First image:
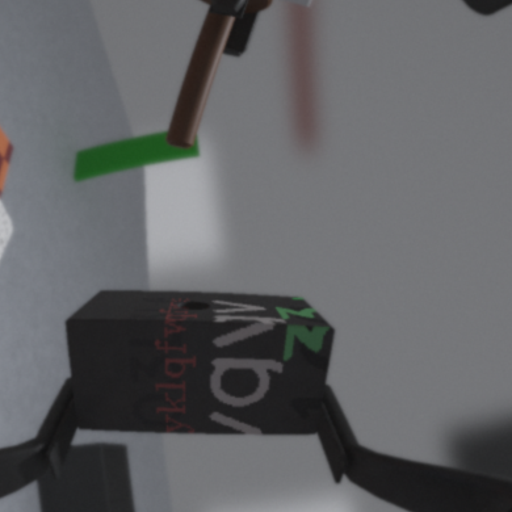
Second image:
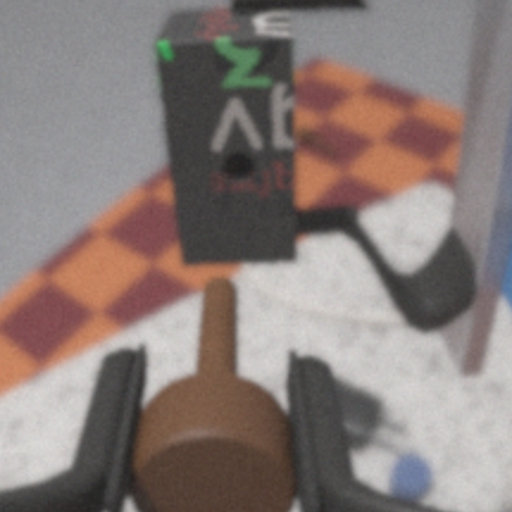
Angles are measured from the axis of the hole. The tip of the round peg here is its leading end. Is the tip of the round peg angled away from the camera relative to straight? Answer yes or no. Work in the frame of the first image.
yes
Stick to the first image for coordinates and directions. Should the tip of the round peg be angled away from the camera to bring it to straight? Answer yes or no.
no
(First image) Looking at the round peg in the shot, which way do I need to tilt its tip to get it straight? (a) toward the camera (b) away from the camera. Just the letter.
a
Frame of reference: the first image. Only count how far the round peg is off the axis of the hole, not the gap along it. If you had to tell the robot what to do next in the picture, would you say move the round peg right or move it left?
I'd say move it right.
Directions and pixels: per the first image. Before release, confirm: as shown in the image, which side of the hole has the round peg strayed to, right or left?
Left
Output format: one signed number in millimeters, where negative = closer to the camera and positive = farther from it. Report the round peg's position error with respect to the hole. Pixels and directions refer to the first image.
1.8
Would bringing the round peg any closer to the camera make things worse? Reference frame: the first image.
No
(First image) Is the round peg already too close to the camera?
No
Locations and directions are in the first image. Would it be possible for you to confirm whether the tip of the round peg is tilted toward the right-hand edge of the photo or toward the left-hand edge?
It is tilted toward the left-hand edge.
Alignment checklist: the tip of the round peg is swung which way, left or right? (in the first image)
left
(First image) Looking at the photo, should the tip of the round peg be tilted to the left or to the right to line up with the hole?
To the right.
